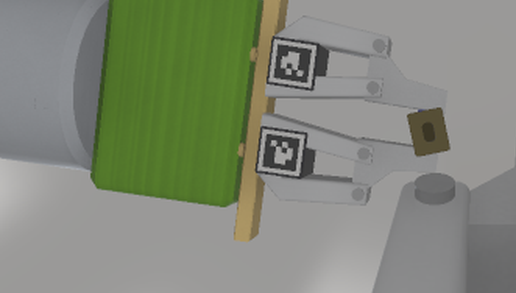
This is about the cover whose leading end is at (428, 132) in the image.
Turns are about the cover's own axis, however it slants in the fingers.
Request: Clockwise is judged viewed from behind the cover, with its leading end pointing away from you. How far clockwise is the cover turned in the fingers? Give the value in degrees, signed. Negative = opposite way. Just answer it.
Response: 20

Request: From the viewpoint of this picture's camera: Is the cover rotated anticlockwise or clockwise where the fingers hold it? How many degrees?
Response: anticlockwise, 20 deg

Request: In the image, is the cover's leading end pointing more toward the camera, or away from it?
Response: toward

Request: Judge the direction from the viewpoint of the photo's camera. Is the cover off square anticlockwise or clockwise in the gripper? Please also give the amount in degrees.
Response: anticlockwise, 20 deg
